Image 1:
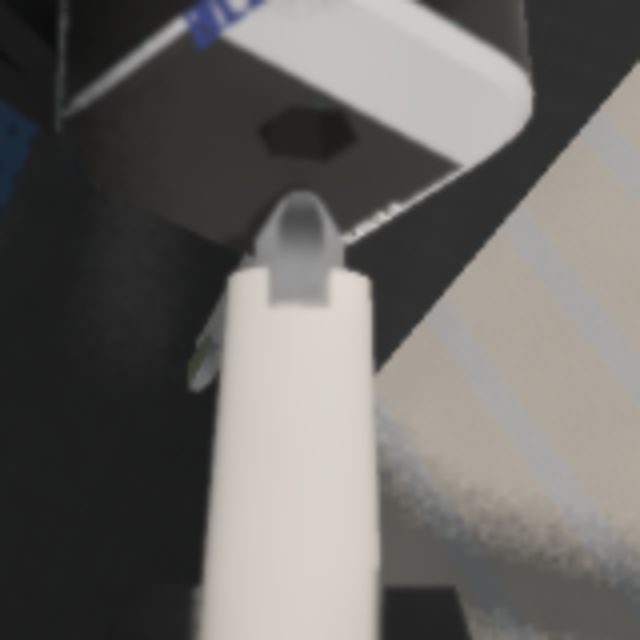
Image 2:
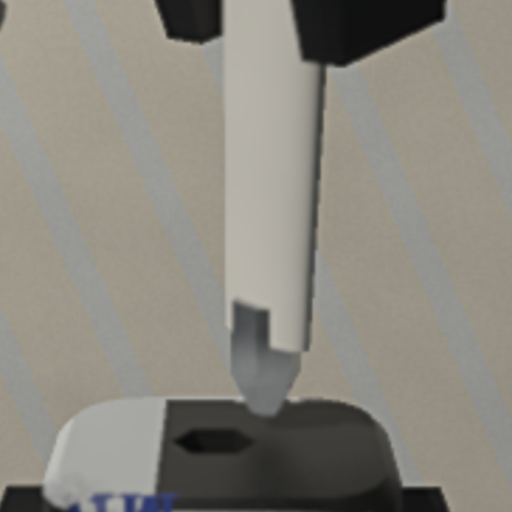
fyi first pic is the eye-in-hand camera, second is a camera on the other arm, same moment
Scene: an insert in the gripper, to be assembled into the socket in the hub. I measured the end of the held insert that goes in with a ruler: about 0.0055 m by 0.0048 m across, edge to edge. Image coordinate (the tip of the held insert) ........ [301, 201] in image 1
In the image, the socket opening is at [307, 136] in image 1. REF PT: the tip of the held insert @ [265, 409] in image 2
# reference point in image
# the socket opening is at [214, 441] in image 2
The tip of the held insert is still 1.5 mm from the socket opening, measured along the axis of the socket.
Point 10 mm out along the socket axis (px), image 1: [312, 273]
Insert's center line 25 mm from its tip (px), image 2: [273, 88]
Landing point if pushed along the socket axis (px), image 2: [265, 427]
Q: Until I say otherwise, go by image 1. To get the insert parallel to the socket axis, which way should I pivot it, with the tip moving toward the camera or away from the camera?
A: Toward
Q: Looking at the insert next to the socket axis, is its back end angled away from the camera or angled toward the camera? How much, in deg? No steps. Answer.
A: Toward, 1.5°
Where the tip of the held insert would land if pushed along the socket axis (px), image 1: [300, 182]
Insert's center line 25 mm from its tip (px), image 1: [292, 559]
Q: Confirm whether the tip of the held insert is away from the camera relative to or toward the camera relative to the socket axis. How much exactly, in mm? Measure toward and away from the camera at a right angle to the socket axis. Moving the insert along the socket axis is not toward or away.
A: Away, 5 mm
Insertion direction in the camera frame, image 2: [0.00, 0.97, 0.26]
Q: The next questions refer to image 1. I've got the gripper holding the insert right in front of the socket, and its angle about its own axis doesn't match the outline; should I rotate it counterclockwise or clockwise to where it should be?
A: Rotate it 11.4° clockwise.
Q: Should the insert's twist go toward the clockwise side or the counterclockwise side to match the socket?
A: clockwise
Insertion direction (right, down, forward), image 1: [-0.04, -0.84, 0.54]
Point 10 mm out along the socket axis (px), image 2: [214, 313]
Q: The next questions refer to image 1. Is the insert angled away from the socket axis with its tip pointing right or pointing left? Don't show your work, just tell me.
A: Right
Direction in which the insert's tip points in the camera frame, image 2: [-0.01, 0.95, 0.31]
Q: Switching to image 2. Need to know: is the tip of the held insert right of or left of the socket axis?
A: Right
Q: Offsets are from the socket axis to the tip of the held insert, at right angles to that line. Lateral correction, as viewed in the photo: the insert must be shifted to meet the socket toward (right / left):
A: Left
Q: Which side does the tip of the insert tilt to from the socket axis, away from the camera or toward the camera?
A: Away
